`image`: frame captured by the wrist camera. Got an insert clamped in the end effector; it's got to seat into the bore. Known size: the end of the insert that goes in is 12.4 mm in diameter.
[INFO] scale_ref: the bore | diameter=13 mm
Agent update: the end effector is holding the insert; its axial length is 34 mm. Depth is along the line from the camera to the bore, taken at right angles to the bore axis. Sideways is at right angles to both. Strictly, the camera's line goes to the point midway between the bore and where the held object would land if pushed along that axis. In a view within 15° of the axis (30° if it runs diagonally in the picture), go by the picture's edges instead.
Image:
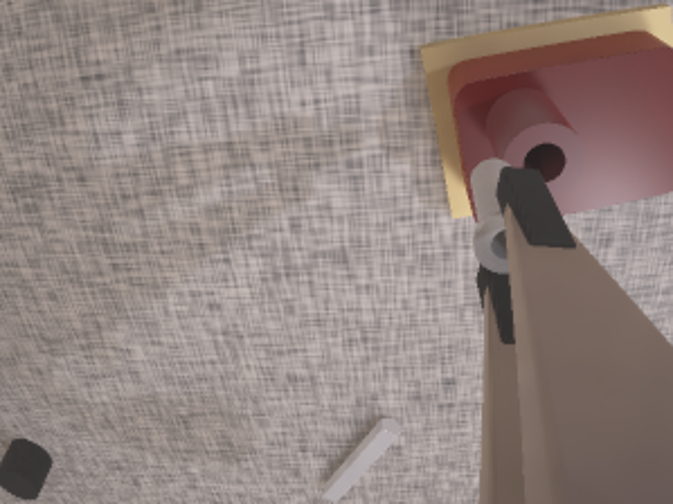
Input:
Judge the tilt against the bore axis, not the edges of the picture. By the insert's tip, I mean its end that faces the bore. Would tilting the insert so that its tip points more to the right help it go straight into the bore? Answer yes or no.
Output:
no
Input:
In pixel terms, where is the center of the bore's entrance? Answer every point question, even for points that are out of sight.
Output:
(544, 163)
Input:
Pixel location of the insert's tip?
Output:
(492, 178)
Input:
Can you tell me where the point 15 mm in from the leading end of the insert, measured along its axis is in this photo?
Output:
(499, 205)
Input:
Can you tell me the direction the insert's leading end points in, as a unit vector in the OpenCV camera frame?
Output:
[0.03, -0.43, 0.90]
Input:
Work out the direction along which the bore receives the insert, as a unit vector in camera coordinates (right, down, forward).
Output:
[-0.01, -0.43, 0.90]
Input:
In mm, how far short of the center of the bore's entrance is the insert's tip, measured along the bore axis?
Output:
8 mm
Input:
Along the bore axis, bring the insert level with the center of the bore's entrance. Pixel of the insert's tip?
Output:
(488, 166)
